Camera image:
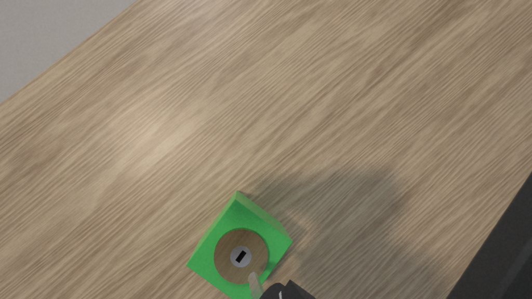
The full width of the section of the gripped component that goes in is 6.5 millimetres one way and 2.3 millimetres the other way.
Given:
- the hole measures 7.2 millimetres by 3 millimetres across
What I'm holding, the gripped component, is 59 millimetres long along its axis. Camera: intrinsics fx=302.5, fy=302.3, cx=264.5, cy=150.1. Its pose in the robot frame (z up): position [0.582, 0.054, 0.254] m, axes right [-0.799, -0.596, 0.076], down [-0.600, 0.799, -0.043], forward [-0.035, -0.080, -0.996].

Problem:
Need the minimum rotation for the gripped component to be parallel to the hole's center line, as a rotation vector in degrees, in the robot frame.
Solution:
[-3, 4, 0]
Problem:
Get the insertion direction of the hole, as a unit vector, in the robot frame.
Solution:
[0.00, 0.00, -1.00]
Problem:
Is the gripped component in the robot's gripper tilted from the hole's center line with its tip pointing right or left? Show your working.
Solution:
Tip at [251, 276]
20 mm back along its center line: [256, 291]
If it were straight, that would be at [252, 292]
The difference has a component of 4.1 px right
At about 2.18 px/mm, that's 4.1 / 2.18 = 1.9 mm
Its back end leans asin(1.9 / 20) = 5° that way, so its tip points left
Answer: left
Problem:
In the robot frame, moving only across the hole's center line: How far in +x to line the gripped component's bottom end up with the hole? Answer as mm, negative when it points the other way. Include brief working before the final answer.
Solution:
Move right ≈ -5.3 mm, along [-0.78, -0.63, 0.00]
Move away from the camera ≈ -4.4 mm, along [-0.63, 0.78, 0.00]
x: -5.3 × -0.78 + -4.4 × -0.63 = 6.9 mm
Answer: 6.9
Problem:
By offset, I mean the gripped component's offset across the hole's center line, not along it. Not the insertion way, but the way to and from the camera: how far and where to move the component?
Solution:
4.4 mm closer to the camera
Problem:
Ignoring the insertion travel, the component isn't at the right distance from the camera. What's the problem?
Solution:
It's too far from the camera.
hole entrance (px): [240, 256]
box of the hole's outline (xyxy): [235, 250, 246, 263]
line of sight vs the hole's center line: 17 degrees
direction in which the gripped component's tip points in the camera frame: [-0.17, 0.05, 0.98]
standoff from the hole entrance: 20.0 mm
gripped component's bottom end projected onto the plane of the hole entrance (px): [250, 263]
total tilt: 5 degrees
